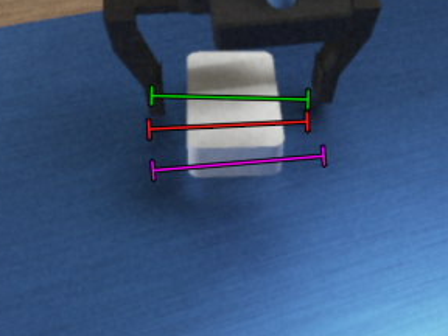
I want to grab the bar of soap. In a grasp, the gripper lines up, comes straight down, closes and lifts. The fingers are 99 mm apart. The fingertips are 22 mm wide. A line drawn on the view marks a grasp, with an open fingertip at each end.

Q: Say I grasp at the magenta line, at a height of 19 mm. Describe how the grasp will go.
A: It slips out as the fingers close.
